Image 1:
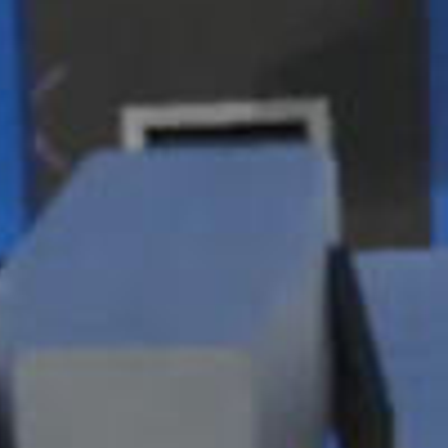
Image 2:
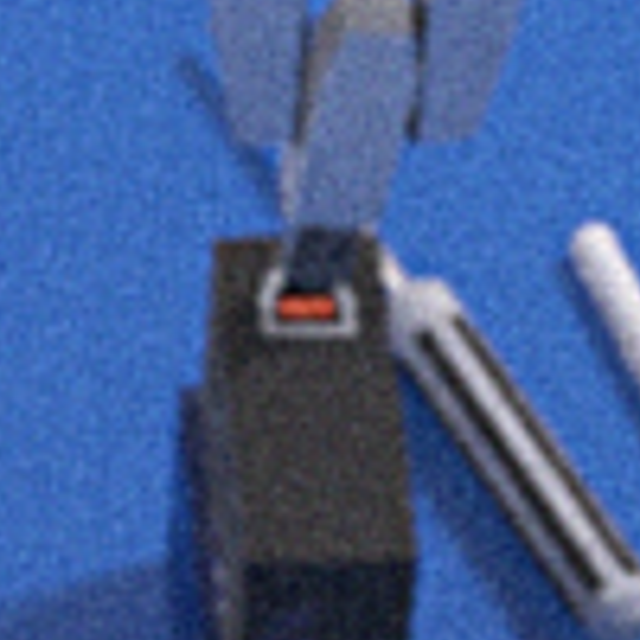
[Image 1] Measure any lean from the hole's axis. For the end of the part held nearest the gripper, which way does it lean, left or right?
left
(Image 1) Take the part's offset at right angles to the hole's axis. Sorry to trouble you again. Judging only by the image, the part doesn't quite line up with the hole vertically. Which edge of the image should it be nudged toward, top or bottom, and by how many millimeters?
Bottom, 0.7 mm
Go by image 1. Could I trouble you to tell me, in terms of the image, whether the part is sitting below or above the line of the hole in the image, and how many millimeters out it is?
Above, 0.7 mm
